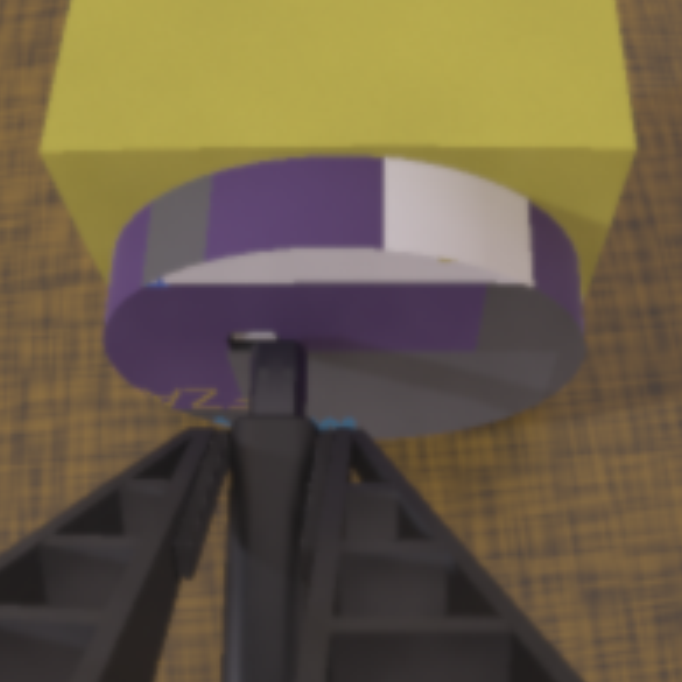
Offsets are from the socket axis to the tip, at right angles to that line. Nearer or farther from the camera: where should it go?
farther

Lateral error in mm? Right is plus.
3.7 mm

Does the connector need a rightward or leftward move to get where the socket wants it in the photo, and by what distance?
Leftward, 3.7 mm

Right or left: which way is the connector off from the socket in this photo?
It's off to the right.
